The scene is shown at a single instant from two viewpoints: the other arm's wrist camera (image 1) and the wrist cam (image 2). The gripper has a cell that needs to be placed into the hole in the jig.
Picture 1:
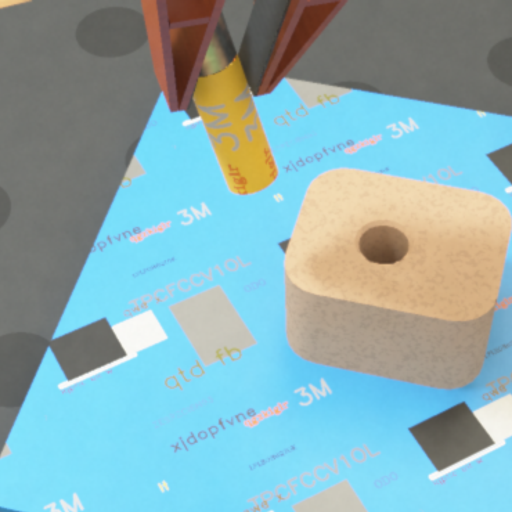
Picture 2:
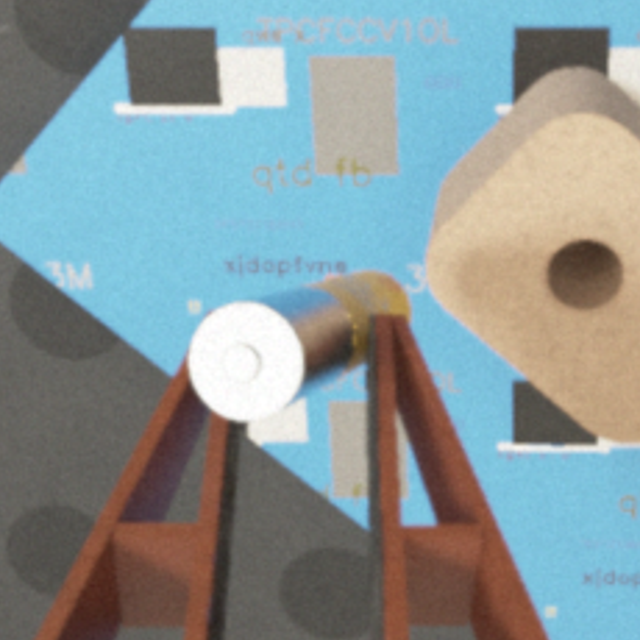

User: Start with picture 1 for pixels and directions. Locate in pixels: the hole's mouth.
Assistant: (384, 242)

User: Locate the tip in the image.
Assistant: (253, 180)

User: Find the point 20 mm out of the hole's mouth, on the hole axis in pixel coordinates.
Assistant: (389, 178)

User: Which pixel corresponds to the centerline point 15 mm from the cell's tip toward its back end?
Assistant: (229, 115)

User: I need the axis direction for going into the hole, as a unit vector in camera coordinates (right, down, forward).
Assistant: [0.00, 0.53, 0.85]

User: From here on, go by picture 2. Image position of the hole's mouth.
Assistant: (585, 277)

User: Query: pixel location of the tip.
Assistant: (370, 312)

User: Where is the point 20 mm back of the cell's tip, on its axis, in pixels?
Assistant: (323, 331)

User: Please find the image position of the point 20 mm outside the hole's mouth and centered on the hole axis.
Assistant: (592, 340)

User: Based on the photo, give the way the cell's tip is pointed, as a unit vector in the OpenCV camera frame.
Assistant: [0.18, -0.02, 0.98]

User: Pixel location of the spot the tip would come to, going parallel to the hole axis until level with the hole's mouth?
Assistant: (393, 230)

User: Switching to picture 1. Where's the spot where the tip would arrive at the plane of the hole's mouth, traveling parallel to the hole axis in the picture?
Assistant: (258, 267)

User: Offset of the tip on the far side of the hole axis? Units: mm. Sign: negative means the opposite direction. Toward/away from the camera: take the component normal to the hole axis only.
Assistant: -7.6

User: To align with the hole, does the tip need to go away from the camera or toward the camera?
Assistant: Away

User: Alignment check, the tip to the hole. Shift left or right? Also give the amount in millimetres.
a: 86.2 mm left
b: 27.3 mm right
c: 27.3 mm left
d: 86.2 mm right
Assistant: b

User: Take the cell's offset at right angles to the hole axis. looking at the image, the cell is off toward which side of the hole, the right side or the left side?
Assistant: the left side

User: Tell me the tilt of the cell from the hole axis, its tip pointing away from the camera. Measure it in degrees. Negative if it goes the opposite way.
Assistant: -13

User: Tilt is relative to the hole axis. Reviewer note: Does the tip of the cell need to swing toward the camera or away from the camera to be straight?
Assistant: The tip needs to swing 13° away from the camera.

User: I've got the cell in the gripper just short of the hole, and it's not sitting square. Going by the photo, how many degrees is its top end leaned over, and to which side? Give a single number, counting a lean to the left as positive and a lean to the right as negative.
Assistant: 16°

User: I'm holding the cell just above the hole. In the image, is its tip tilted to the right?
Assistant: Yes

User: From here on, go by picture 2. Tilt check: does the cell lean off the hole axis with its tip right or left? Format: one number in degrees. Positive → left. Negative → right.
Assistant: -9

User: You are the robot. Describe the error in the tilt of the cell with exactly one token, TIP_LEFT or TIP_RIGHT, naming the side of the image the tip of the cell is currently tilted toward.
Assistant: TIP_RIGHT

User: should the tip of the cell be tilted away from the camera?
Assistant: no

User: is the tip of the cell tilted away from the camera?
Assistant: yes
